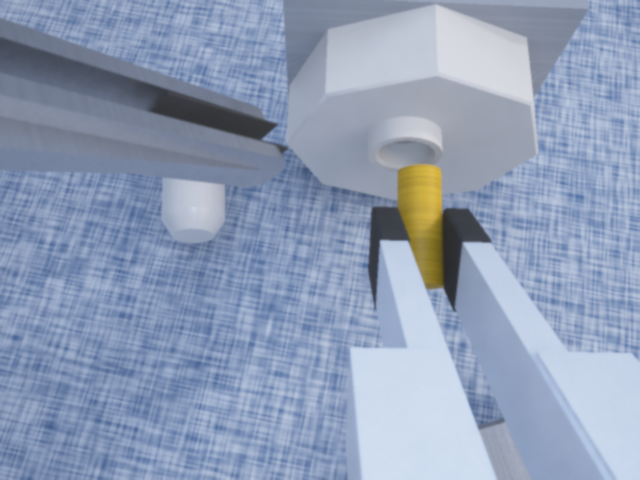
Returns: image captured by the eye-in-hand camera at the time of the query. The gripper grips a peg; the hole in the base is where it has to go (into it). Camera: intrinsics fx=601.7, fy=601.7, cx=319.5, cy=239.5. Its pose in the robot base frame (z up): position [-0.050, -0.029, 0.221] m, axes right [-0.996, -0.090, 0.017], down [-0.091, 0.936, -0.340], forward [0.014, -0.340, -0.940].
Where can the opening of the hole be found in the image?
(404, 155)
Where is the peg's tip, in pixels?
(419, 171)
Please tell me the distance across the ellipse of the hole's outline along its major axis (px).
54
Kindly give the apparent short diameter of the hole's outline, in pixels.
25
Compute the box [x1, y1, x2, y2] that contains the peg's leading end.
[397, 164, 441, 178]
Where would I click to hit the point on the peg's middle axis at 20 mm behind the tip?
(420, 232)
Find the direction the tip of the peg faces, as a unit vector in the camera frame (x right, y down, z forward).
[0.02, -0.98, 0.22]
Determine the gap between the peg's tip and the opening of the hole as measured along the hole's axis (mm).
4.2
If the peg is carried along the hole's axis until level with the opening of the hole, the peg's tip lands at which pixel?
(418, 160)
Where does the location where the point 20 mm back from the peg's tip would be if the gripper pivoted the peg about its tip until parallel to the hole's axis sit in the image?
(420, 229)
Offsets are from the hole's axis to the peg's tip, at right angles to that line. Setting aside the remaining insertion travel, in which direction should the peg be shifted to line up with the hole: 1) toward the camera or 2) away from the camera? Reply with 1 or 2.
1
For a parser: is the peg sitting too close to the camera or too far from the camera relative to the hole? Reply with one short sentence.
It is too far from the camera.
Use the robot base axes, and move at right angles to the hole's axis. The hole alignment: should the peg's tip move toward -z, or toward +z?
+z
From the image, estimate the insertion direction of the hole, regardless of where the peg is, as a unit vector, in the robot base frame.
[0.05, -1.00, 0.00]
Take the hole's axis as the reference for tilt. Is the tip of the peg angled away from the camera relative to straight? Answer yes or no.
no
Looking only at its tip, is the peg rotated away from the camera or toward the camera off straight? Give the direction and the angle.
Toward the camera, 7°
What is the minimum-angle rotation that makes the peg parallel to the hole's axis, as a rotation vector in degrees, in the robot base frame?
[7, 0, -1]
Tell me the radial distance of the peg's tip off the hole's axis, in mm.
5.7
